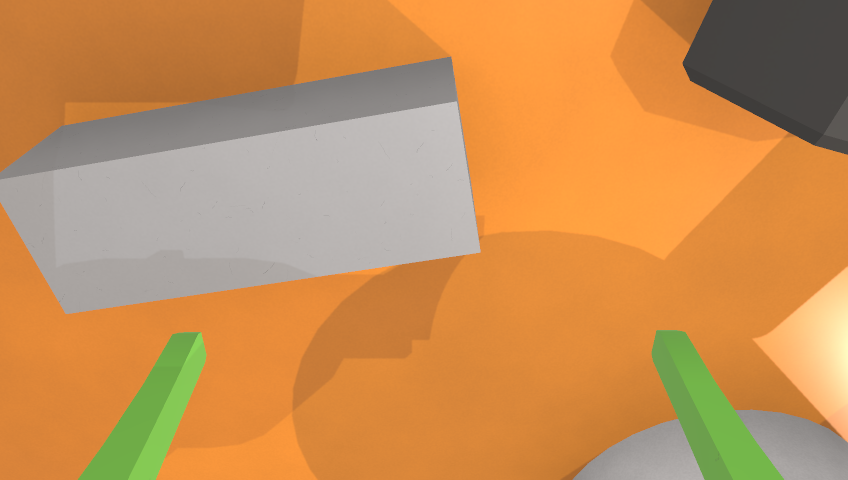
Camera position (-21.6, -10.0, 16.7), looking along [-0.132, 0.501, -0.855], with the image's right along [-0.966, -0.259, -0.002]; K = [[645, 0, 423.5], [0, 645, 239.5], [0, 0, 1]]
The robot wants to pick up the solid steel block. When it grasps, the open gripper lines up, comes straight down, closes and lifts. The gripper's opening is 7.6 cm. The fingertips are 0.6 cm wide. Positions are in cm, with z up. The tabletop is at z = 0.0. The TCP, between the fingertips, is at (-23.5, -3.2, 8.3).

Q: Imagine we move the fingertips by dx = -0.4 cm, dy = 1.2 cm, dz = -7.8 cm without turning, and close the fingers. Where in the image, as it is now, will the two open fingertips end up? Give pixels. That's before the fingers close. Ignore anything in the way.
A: (295, 197) and (564, 196)

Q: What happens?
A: A finger hits the solid steel block on the way in.

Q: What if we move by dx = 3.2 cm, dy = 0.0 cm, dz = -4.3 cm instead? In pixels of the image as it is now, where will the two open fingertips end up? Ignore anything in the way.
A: (114, 187) and (461, 185)
